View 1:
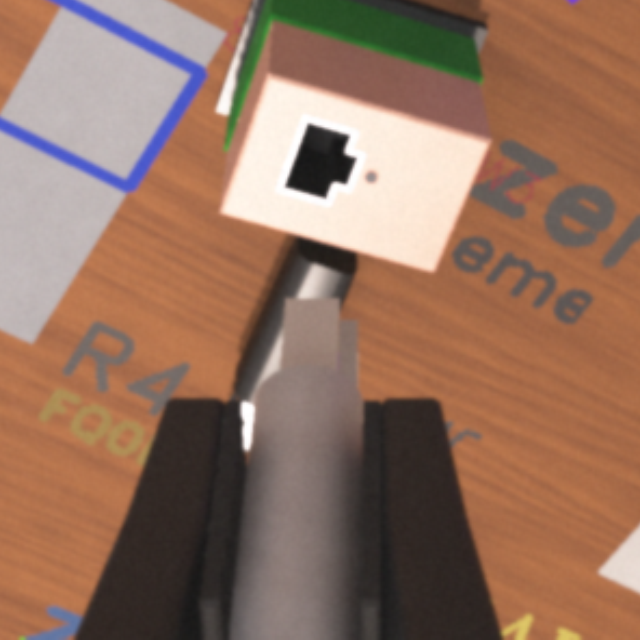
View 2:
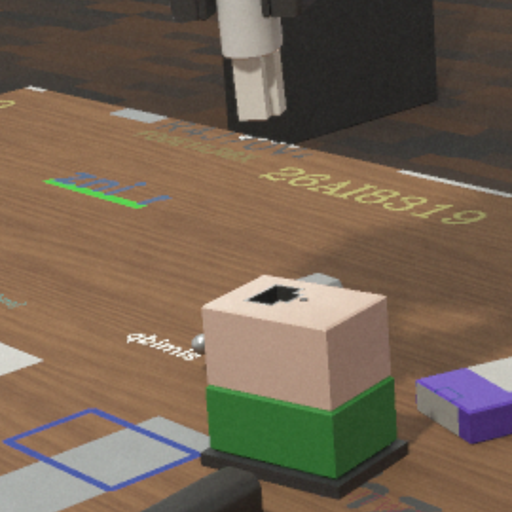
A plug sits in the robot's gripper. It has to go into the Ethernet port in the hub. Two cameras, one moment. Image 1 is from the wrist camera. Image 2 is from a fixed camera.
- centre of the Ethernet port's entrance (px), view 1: (317,161)
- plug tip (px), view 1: (313,335)
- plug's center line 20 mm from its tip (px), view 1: (307,445)
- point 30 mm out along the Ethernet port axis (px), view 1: (315,271)
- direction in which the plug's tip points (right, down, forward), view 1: [0.00, -0.50, 0.87]
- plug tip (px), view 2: (260,113)
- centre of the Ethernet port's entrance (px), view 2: (273,295)
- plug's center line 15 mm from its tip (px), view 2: (253,50)
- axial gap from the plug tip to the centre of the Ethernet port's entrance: 44.3 mm
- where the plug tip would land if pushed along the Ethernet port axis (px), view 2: (273,294)
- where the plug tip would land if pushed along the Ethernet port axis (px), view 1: (315,161)
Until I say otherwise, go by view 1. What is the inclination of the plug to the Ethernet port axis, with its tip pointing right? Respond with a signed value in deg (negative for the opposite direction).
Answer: 1.6
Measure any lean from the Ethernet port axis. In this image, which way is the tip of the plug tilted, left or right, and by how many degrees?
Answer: Right, 1.6 degrees
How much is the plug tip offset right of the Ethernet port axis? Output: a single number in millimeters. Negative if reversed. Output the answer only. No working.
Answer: -0.2
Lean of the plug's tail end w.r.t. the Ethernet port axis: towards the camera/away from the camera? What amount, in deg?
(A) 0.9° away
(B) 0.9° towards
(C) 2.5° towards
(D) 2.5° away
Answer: D
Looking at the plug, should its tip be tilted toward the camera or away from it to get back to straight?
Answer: away
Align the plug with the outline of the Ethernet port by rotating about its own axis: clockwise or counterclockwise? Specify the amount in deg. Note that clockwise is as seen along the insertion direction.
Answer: 19.3° clockwise
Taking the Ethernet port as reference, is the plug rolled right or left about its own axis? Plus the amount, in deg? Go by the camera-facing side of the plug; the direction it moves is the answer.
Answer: 19.3° left
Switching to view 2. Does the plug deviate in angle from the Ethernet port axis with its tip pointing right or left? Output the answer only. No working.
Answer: right
